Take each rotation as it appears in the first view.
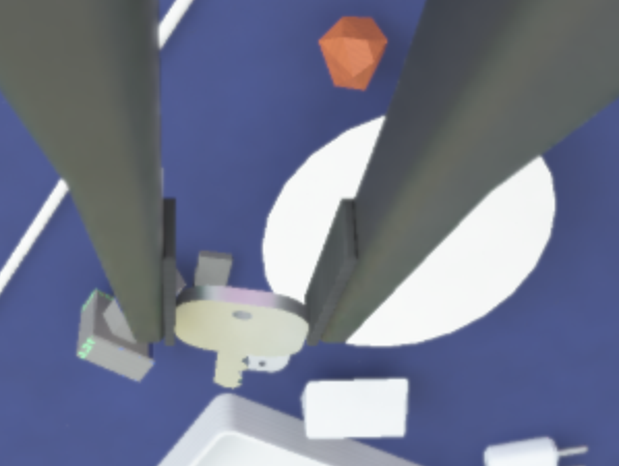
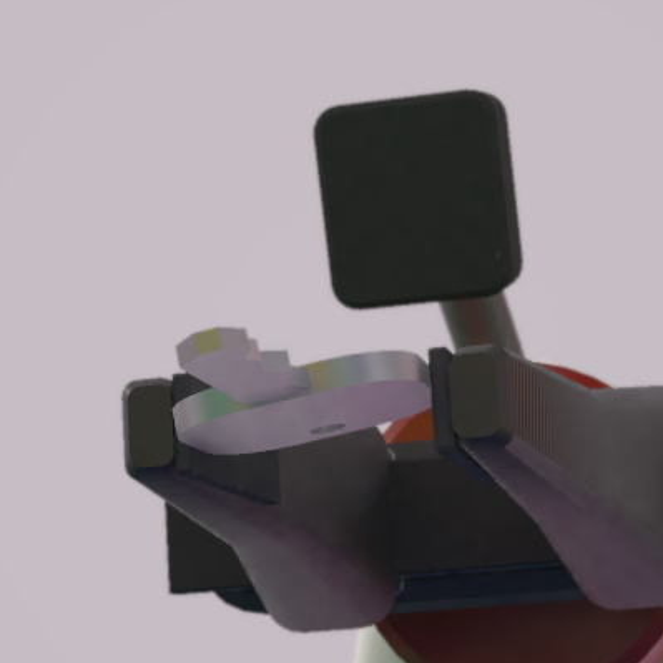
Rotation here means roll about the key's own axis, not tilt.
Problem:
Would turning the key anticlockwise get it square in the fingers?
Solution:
yes
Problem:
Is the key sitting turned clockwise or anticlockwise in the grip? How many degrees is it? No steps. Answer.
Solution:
clockwise, 8°
